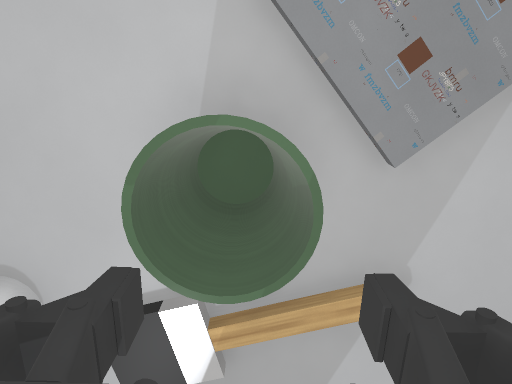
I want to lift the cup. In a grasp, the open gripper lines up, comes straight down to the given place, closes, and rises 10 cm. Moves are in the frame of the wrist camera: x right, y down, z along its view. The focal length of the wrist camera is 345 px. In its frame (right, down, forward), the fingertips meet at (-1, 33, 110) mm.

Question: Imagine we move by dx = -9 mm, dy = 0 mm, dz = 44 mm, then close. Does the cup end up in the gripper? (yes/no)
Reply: no
